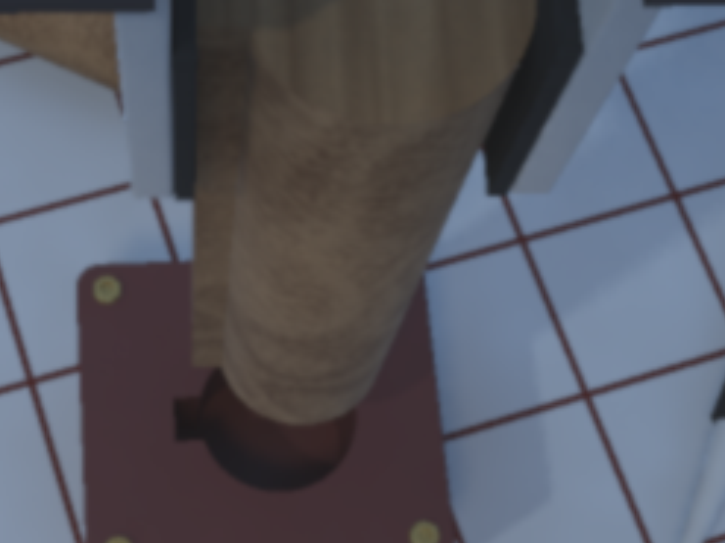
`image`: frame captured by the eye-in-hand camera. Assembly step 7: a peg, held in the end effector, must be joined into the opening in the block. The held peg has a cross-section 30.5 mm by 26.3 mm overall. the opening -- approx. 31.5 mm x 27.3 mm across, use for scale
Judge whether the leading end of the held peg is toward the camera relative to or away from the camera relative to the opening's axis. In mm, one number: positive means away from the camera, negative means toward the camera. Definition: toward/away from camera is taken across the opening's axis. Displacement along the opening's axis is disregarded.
+6.6
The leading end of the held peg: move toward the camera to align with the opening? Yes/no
yes
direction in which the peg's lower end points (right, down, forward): [-0.01, 0.27, 0.96]
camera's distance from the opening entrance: 23.7 cm
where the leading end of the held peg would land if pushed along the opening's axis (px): (287, 380)
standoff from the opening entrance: 18.2 mm
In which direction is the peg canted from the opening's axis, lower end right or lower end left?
right
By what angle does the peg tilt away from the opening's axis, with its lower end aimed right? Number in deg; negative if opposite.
+2
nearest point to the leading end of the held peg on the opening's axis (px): (289, 382)
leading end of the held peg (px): (300, 345)
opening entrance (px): (277, 414)
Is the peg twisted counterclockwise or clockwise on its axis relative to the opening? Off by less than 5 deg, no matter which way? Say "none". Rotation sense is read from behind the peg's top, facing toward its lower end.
none
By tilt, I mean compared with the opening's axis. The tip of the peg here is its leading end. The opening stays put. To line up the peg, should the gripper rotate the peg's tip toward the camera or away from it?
Rotate the tip 2° toward the camera.
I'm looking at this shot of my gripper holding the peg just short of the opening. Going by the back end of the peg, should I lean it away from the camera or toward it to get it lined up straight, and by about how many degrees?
Away from the camera, 2°
